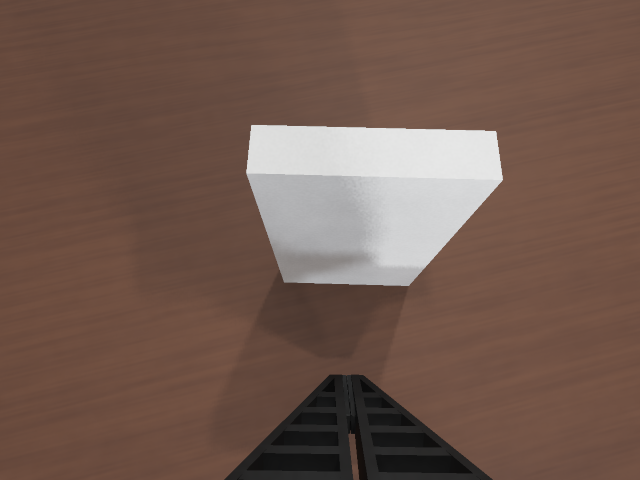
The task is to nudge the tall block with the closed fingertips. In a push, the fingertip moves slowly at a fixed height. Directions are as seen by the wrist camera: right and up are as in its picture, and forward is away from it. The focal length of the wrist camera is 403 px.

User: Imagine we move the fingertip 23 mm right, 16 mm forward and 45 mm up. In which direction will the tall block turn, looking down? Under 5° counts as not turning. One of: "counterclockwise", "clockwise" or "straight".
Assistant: counterclockwise

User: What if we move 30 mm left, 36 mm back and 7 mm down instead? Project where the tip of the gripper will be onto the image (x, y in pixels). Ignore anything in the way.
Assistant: (251, 449)

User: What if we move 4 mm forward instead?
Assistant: (345, 379)
